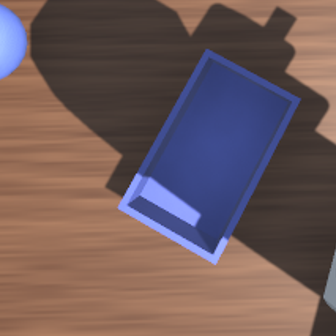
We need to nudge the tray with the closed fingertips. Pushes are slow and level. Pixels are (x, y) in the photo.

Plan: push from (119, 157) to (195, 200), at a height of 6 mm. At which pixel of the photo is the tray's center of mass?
(214, 149)

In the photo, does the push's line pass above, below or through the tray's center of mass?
Below it

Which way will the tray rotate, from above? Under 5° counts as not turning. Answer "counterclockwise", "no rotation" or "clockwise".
counterclockwise
